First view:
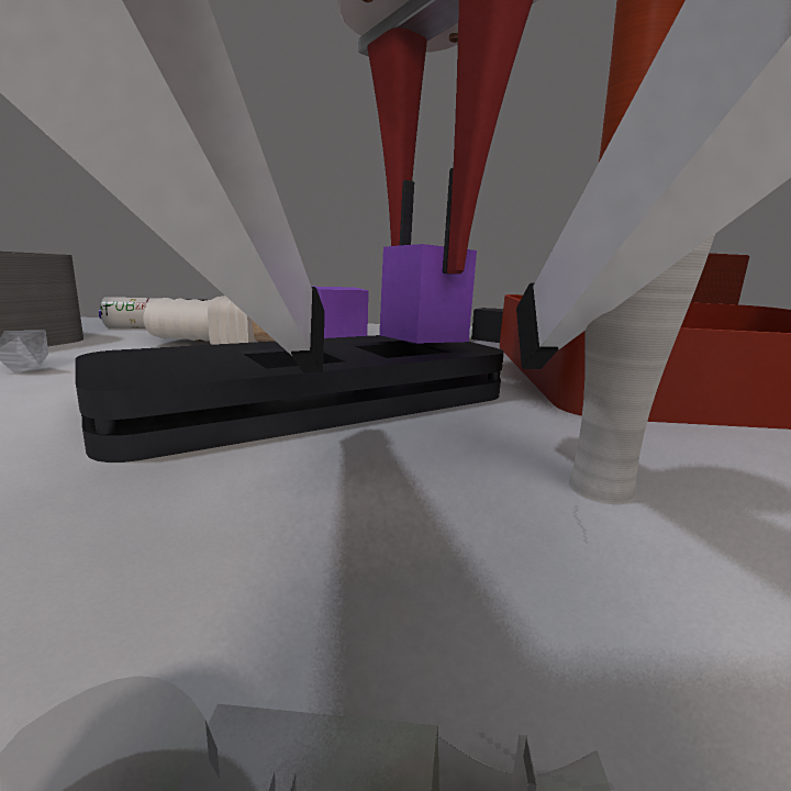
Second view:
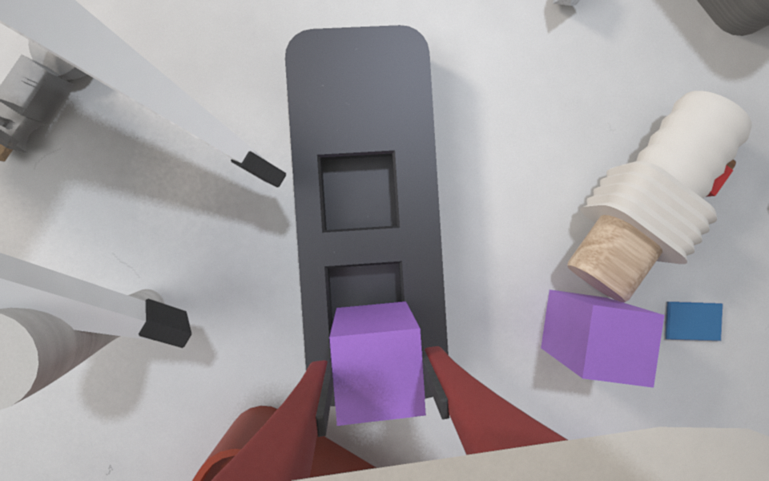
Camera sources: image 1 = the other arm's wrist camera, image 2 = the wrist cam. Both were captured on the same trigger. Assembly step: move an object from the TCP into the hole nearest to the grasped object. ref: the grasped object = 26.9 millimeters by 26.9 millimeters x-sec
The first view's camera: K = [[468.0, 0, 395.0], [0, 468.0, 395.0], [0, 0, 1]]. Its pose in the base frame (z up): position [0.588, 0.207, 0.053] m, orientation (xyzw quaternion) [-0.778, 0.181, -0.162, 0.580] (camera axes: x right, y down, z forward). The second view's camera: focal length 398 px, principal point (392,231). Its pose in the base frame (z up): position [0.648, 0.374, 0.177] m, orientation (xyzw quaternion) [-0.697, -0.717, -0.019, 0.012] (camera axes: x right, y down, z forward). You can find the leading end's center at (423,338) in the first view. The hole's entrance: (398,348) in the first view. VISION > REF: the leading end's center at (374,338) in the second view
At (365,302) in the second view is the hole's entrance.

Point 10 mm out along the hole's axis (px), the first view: (399,323)
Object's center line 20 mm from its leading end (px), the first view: (426,290)
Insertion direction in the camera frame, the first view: [-0.04, 0.96, 0.28]
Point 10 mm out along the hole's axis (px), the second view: (365,307)
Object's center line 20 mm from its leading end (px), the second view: (376,357)
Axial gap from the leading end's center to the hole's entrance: 3 mm
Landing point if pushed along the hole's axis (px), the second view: (374,336)
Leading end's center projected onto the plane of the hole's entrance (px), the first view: (422,345)
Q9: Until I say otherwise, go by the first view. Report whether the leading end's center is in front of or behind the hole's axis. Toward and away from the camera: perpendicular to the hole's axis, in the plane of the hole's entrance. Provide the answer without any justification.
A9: Behind
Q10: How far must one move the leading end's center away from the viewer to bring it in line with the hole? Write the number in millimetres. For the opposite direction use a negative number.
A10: -10
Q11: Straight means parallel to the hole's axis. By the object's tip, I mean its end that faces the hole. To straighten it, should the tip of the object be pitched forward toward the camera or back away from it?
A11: The tip should be pitched back away from the camera.
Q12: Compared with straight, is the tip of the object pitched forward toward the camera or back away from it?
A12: The tip is pitched forward toward the camera.
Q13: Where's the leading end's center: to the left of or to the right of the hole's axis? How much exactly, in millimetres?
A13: Right, 10 mm
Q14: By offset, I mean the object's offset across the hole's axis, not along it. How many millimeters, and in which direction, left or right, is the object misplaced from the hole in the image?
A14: 10 mm, right
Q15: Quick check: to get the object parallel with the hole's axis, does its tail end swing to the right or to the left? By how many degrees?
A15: Left, 1°
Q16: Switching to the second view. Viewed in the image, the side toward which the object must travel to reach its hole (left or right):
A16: Left
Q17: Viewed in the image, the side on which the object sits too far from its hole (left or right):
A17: Right
